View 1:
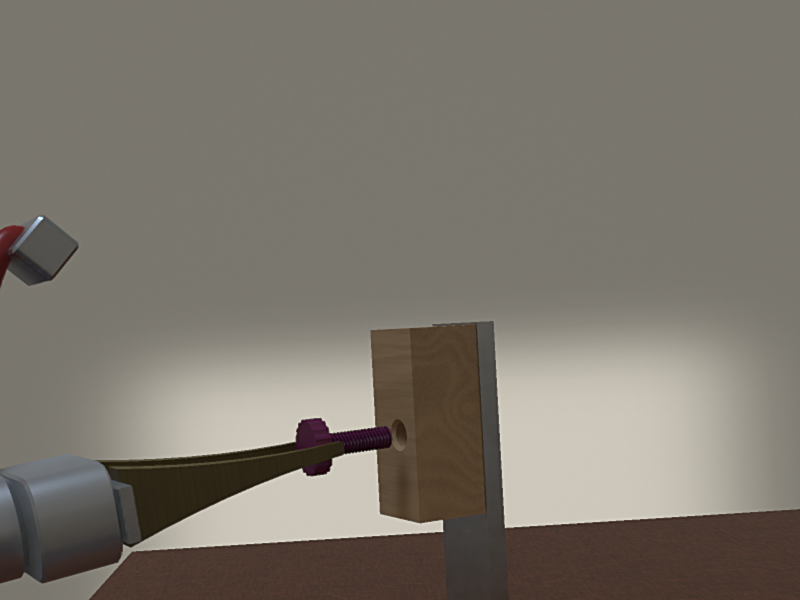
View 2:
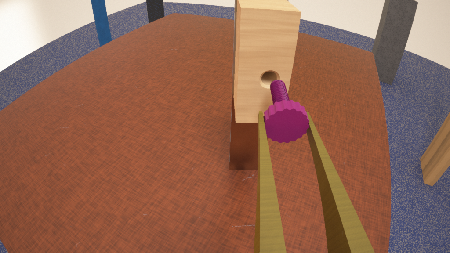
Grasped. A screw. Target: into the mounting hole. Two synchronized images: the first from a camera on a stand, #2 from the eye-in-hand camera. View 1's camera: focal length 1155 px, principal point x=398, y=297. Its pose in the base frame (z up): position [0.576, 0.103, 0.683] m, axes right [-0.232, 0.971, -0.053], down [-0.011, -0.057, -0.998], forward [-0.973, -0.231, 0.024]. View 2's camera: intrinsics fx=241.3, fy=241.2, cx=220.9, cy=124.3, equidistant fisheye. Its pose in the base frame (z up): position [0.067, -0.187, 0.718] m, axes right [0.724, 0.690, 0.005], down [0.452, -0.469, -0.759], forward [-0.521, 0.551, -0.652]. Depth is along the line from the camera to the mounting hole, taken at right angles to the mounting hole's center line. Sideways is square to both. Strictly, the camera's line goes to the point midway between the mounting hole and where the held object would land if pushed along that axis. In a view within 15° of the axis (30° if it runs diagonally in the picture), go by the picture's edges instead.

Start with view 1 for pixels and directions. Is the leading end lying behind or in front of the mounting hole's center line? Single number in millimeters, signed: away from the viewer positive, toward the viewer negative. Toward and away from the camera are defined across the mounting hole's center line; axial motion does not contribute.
-4.4
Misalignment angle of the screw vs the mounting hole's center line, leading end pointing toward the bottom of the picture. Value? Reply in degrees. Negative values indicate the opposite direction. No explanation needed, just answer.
-1
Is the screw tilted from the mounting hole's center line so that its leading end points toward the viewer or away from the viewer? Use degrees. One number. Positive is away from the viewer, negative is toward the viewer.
-3
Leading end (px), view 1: x=387, y=436
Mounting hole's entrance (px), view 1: x=398, y=435
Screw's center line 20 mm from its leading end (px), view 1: x=352, y=441
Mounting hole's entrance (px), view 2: x=269, y=79
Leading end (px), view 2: x=277, y=85
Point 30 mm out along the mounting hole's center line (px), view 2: x=276, y=101
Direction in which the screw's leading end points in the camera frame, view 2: [0.06, -0.67, 0.74]
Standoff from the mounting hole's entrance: 9.4 mm
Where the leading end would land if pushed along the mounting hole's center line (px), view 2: x=275, y=79
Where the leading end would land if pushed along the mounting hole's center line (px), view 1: x=403, y=435
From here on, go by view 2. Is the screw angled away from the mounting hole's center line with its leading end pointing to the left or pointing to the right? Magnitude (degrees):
4° right
